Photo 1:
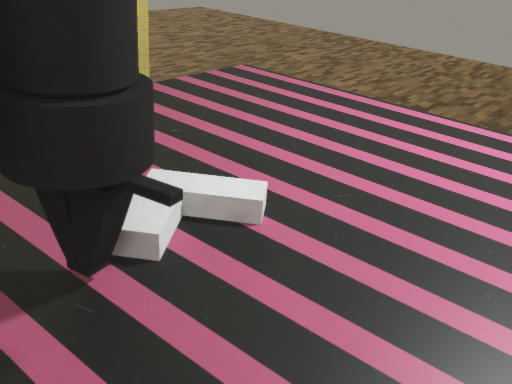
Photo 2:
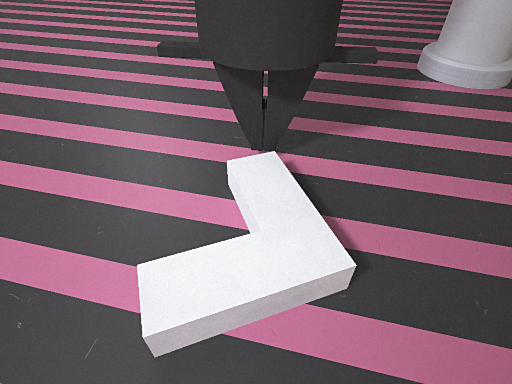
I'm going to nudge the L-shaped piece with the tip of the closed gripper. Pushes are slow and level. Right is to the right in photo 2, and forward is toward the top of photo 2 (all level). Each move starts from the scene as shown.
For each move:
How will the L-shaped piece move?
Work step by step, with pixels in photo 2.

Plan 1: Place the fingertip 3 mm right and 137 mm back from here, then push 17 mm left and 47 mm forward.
Center of mass: [256, 240]
Path: [281, 368] to [237, 253]
Looking along the push, its line passes 11 mm left of the center of mass.
Pushing on the left turns it clockwise.
Answer: It slides, and turns clockwise by about 25° (seen from above).

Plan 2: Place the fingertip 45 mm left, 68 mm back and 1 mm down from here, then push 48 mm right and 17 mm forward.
Center of mass: [256, 240]
Path: [177, 219] to [269, 196]
Looking along the push, its line passes 29 mm left of the center of mass.
Pushing on the left turns it clockwise.
Answer: It slides, and turns clockwise by about 30° (seen from above).

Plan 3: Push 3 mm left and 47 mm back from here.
Center of mass: [256, 240]
Path: [263, 144] to [259, 190]
Looking along the push, its line passes 1 mm right of the center of mass.
That leaves almost no lever to turn it.
Answer: It slides along with almost no turn.

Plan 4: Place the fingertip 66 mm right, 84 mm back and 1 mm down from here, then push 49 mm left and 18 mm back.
Center of mass: [256, 240]
Path: [405, 245] to [307, 278]
Looking along the push, its line passes 25 mm left of the center of mass.
Pushing on the left turns it clockwise.
Answer: It slides, and turns clockwise by about 25° (seen from above).

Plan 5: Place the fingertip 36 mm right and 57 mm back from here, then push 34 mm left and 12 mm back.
Center of mass: [256, 240]
Path: [332, 203] to [270, 220]
Looking along the push, its line passes 11 mm right of the center of mass.
Pushing on the right turns it counterclockwise.
Answer: It slides, and turns counterclockwise by about 15° (seen from above).
